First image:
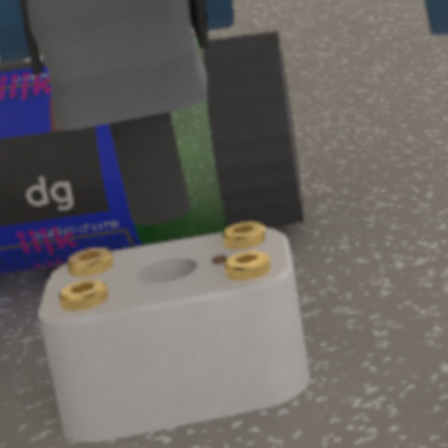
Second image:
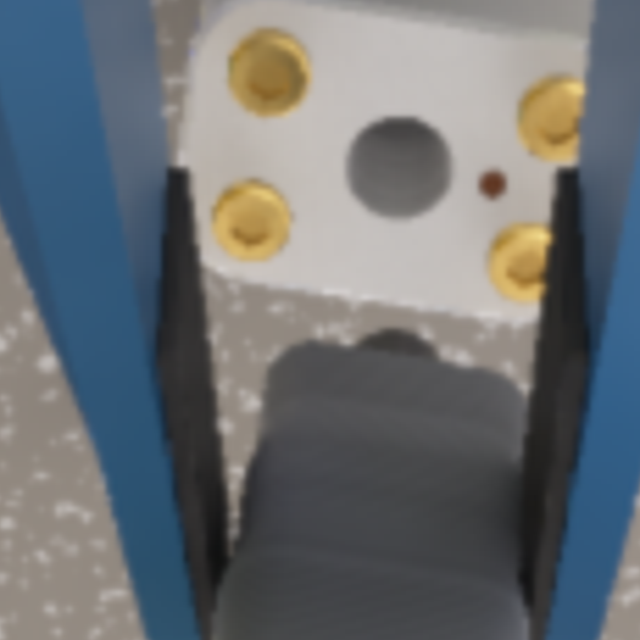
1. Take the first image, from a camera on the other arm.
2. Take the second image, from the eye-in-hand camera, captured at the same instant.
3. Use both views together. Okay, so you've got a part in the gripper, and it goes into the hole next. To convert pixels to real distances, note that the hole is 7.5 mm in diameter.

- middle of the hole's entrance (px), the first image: [167, 270]
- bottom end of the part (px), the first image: [161, 213]
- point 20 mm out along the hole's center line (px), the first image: [140, 120]
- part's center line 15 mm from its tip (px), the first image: [133, 92]
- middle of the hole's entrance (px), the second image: [399, 168]
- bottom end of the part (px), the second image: [394, 372]
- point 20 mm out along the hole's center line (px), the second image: [397, 300]
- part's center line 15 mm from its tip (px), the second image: [381, 489]
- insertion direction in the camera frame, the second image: [0.01, -0.63, 0.78]
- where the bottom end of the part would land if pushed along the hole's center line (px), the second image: [395, 298]
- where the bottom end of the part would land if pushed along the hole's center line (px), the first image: [177, 298]
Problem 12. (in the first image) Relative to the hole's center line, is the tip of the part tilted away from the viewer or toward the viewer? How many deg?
0°
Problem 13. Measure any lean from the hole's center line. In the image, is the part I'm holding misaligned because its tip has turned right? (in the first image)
Yes
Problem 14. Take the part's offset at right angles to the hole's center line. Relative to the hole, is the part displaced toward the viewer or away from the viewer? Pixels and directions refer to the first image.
Toward the viewer
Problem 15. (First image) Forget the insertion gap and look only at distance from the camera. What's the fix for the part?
Move it away from the camera.
